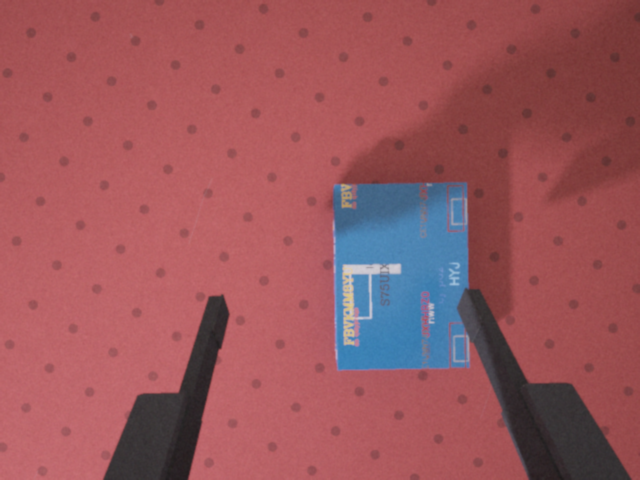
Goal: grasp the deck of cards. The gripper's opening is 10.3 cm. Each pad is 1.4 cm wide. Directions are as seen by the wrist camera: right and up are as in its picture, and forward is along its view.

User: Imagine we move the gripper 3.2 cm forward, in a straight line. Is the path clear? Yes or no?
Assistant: No

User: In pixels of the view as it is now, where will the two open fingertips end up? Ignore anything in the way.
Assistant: (244, 291) and (434, 286)
